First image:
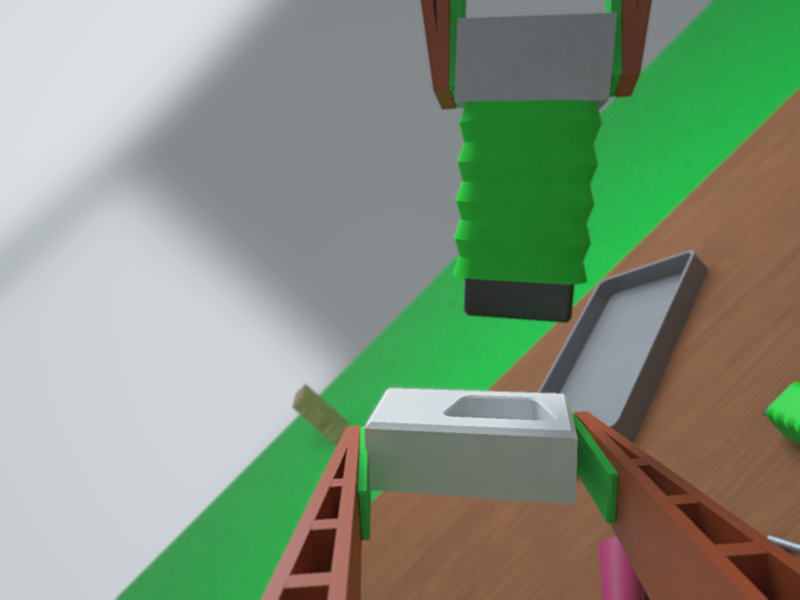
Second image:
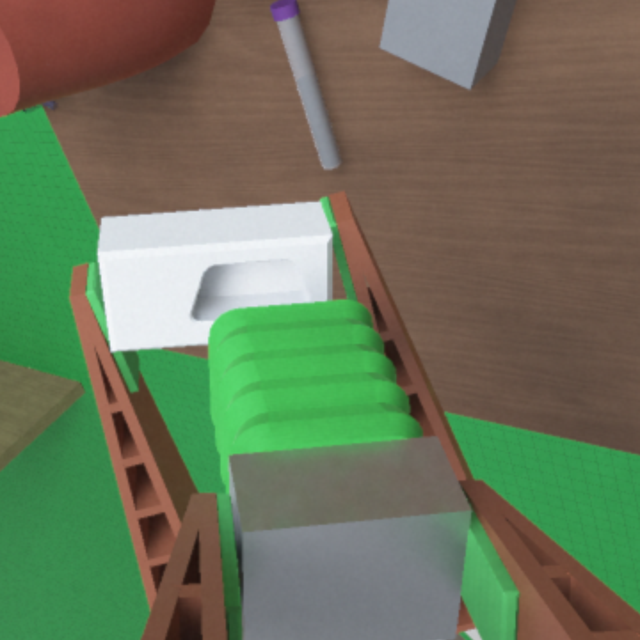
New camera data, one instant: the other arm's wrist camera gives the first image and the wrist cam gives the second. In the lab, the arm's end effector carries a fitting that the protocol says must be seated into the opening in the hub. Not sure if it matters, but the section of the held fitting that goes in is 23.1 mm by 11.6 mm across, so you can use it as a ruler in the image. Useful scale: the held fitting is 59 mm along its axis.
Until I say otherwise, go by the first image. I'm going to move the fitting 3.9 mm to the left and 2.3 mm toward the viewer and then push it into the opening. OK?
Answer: No. Swing the fitting's back end 3 degrees to the left, pivoting on its tip. Then make that move, and slide it straight in.
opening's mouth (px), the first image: [499, 406]
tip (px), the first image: [517, 313]
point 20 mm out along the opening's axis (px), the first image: [499, 322]
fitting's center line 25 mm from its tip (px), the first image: [524, 200]
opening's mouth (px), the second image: [251, 291]
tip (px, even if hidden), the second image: [281, 340]
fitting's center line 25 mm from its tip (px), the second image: [307, 426]
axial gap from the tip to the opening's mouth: 21.5 mm
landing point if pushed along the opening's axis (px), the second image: [270, 279]
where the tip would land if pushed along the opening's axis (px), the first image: [516, 403]
